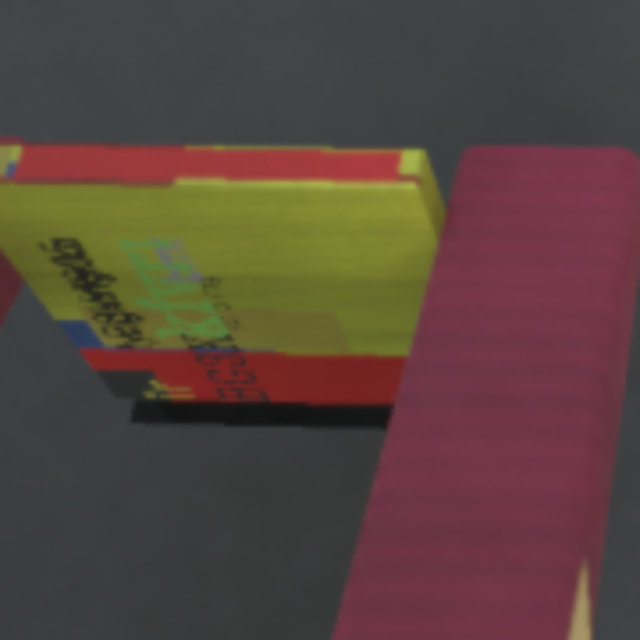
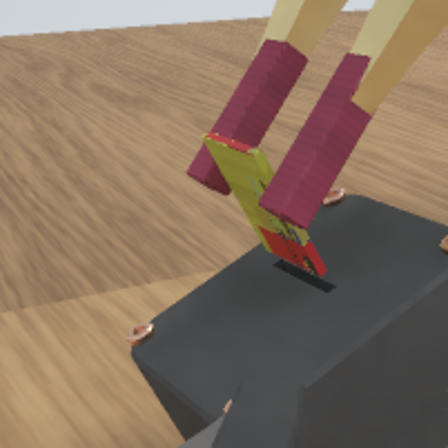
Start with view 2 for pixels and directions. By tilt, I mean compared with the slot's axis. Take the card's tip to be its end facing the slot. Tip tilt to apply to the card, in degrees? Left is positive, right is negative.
+2°
